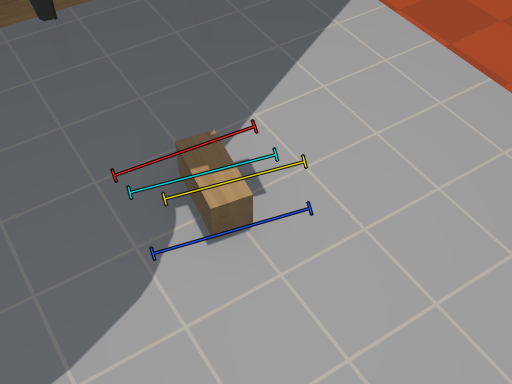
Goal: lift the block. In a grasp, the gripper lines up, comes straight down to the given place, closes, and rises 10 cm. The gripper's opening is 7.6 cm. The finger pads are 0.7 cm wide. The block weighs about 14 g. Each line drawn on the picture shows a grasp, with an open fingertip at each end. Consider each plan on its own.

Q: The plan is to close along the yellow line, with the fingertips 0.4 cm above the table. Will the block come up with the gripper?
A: Yes

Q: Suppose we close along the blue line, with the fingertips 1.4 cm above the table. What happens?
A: The fingers miss it, and close on air.

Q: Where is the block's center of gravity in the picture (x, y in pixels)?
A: (213, 182)
